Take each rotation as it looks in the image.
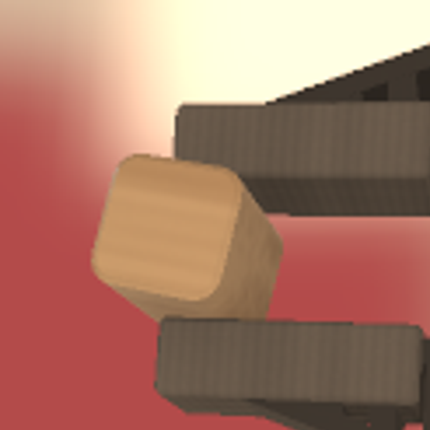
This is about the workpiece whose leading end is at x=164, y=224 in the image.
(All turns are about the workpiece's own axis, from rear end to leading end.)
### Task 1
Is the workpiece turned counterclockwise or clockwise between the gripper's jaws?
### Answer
Clockwise
